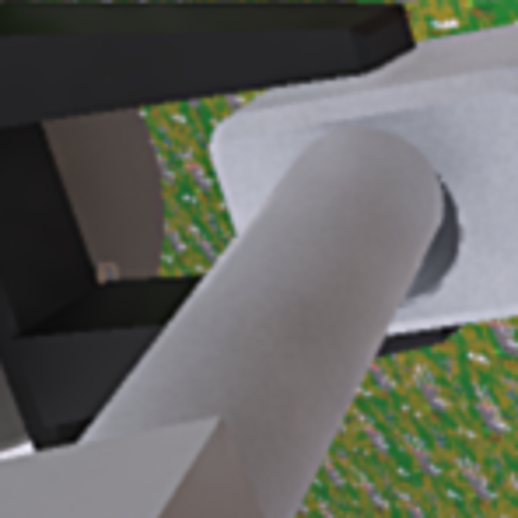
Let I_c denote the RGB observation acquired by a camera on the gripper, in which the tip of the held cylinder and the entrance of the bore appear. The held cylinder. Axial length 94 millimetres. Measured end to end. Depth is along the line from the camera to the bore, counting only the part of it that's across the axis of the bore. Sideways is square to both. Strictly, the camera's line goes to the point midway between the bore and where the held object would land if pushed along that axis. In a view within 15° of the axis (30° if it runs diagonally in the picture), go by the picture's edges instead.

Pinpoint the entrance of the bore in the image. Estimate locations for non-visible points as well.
x=375, y=226
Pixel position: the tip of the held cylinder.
x=370, y=190
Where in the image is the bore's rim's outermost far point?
x=322, y=277
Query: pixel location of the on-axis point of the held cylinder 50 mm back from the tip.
x=217, y=435
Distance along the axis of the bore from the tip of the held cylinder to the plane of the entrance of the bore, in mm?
1.4 mm
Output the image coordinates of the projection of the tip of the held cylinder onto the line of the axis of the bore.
x=371, y=230
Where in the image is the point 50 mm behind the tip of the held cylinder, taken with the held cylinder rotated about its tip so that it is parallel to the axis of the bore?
x=148, y=397
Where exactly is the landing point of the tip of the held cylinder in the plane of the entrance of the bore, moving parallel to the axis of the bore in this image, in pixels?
x=375, y=186
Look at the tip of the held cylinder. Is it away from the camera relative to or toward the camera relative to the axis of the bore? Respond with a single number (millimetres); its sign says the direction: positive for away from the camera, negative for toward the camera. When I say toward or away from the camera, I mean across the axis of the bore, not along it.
-4.0
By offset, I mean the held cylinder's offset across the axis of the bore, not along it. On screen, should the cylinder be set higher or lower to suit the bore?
lower
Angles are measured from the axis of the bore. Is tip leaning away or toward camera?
away
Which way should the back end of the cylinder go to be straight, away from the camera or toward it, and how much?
Away from the camera, 2 degrees.
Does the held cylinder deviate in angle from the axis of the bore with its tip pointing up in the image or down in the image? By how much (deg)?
Up, 8°
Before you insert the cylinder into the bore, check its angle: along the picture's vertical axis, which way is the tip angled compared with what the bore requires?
Up
